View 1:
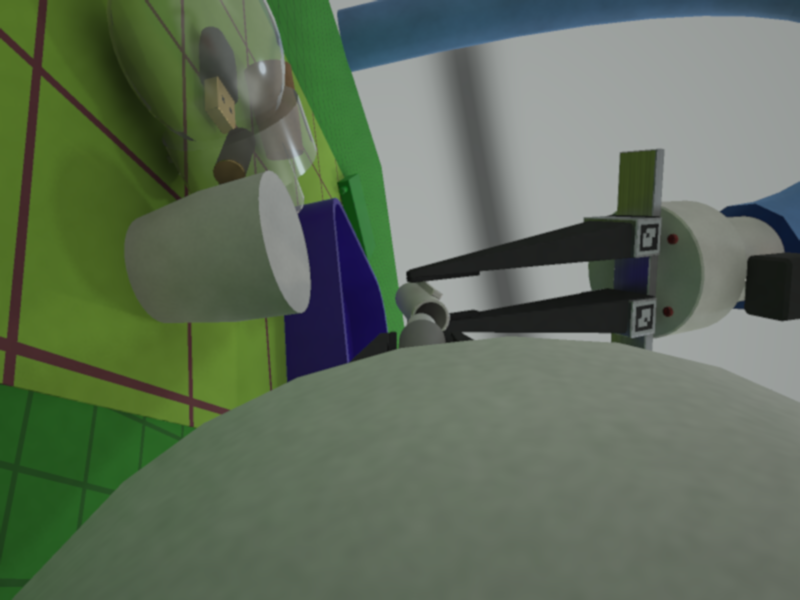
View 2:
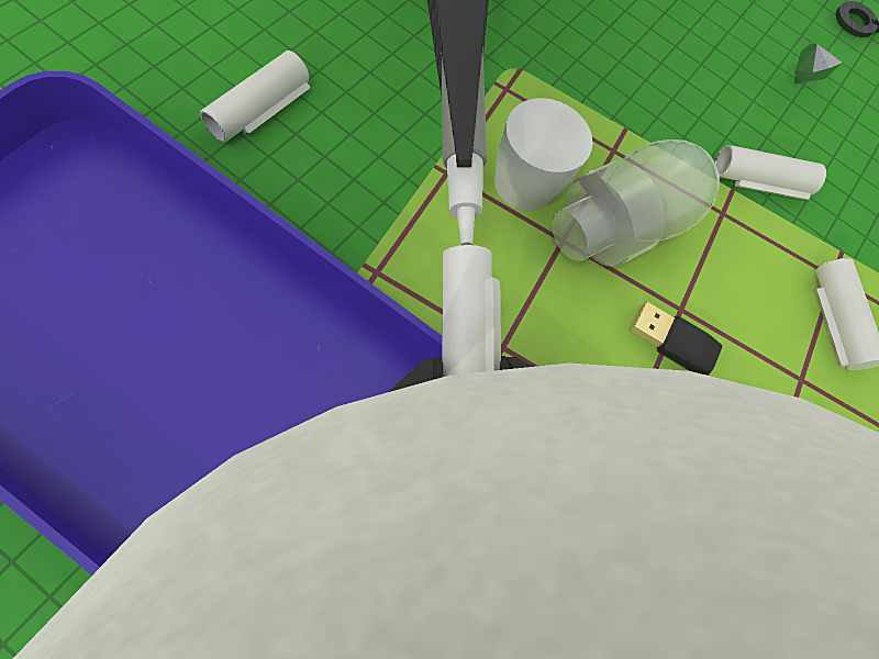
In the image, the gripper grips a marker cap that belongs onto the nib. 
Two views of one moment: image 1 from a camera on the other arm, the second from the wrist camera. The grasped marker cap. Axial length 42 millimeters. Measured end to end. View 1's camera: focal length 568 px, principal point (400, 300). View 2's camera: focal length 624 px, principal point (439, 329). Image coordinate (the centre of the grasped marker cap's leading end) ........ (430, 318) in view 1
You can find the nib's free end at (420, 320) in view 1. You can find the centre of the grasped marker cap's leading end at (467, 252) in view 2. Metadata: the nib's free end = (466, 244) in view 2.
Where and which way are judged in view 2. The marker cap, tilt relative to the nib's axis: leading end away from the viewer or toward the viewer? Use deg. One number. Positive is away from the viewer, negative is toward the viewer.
-9

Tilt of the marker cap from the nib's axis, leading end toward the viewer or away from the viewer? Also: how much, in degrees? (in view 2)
9° toward

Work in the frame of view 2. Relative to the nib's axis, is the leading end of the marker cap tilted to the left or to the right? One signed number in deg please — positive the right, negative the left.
1

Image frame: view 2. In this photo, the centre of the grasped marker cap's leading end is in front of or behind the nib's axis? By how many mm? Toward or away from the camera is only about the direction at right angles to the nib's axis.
3.3 mm in front

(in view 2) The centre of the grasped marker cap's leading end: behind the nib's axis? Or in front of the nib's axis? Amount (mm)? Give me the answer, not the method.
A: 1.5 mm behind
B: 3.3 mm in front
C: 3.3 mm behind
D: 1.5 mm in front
B
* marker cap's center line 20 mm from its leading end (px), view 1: (420, 307)
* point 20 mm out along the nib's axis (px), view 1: (419, 308)
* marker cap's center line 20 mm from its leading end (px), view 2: (467, 325)
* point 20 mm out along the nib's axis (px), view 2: (468, 312)
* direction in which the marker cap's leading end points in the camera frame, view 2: [0.00, -0.99, 0.17]
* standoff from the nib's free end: 3.9 mm
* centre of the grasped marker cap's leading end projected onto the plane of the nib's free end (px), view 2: (466, 239)
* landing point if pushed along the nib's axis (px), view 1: (430, 320)

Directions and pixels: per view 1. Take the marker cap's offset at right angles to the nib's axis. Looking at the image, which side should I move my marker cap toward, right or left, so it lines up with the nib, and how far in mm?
Left, 3.3 mm
